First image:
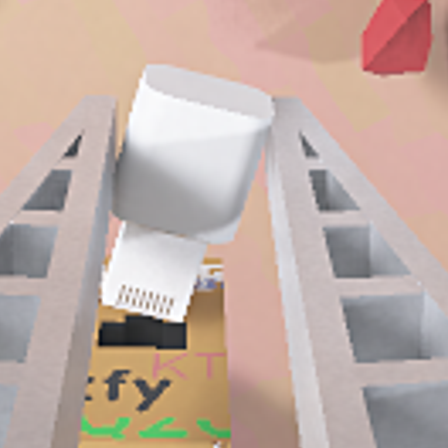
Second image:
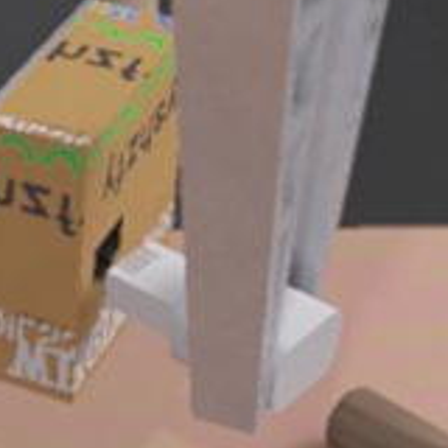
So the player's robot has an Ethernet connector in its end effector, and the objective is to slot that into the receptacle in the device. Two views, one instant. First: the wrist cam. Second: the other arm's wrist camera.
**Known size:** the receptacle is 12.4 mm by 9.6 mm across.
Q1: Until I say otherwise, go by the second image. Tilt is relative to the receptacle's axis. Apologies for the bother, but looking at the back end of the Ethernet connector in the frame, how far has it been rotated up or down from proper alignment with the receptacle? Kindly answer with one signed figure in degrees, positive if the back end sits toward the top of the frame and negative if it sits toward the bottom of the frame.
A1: -9°
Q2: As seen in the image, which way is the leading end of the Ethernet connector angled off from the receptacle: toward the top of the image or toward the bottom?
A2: top
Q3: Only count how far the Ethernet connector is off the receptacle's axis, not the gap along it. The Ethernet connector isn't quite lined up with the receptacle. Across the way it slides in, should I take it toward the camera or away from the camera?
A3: toward
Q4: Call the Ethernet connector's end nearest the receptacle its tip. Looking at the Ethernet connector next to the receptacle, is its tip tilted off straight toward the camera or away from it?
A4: Its tip is tilted off away from the camera.
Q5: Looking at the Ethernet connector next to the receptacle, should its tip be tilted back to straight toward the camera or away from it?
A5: Its tip should be tilted back toward the camera.
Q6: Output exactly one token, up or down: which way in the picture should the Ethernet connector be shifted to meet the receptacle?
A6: up
